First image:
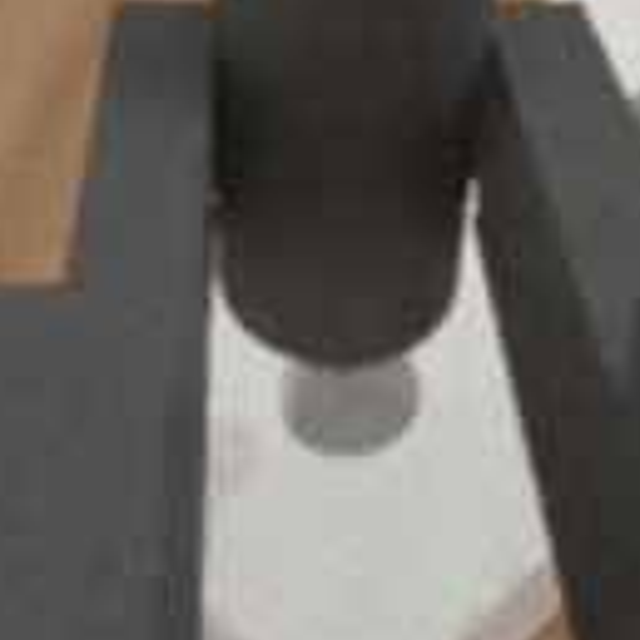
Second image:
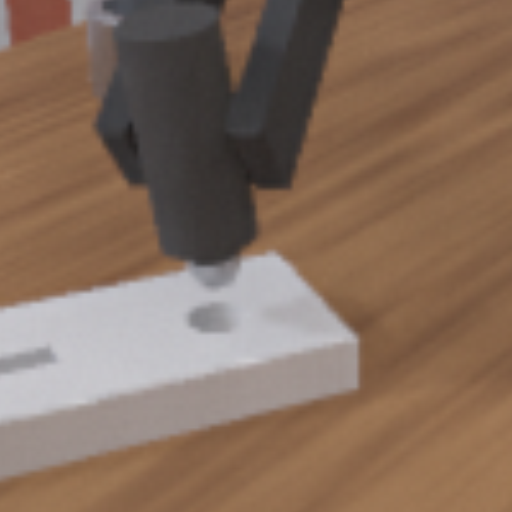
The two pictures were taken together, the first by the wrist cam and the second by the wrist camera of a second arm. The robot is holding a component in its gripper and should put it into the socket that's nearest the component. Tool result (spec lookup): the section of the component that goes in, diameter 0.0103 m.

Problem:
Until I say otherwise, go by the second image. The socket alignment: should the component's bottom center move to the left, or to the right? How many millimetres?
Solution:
0 mm
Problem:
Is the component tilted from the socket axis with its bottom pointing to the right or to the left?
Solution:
Right
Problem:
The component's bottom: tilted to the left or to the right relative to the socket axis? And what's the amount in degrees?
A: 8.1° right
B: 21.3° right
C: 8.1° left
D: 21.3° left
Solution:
A
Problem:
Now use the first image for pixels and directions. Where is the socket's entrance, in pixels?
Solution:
(348, 393)
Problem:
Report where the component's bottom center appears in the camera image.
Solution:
(334, 340)
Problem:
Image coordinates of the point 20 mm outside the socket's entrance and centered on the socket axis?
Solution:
(325, 252)
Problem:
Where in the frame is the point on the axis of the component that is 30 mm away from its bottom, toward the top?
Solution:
(348, 74)
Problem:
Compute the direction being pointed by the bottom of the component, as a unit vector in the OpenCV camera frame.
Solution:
[0.00, 0.68, 0.73]
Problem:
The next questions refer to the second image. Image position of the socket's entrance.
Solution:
(217, 317)
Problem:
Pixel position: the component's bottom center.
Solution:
(218, 279)
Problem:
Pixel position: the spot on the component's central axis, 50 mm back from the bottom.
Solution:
(166, 24)
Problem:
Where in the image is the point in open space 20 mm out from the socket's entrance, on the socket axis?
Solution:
(213, 221)
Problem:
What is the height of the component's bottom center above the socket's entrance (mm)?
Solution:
8 mm
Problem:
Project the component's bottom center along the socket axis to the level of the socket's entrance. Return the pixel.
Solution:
(220, 317)
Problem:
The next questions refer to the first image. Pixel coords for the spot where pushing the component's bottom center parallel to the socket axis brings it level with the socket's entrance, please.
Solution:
(343, 394)
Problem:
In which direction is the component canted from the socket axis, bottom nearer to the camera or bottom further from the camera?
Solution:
Nearer
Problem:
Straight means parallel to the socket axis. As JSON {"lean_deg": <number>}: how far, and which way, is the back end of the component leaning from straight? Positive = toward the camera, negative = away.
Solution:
{"lean_deg": -3.0}
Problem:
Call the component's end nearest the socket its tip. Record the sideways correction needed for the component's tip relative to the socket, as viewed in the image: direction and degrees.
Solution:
Right, 7.6°
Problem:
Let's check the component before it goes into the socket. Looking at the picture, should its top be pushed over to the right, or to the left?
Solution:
Left
